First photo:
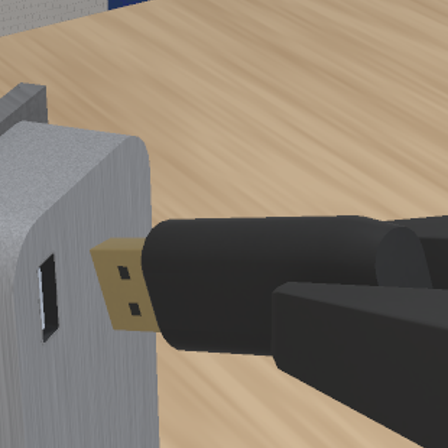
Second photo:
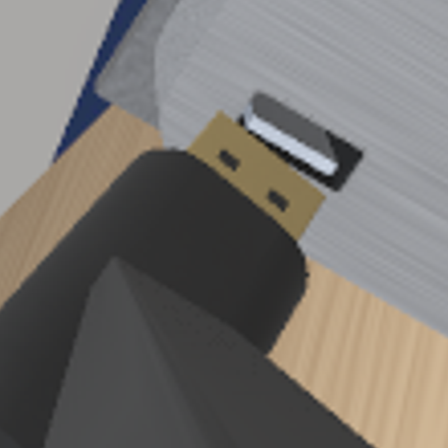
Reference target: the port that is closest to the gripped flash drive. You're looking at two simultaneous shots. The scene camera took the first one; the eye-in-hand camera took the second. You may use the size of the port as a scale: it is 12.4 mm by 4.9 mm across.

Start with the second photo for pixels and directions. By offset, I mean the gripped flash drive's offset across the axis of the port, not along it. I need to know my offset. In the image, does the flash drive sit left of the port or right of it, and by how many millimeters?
Left of it, 4.0 mm
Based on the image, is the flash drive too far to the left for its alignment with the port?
Yes
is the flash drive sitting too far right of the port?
no
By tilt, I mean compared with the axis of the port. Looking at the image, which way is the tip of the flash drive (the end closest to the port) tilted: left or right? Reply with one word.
right
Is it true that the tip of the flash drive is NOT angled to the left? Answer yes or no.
yes
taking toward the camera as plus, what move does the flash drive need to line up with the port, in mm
-3.0 mm
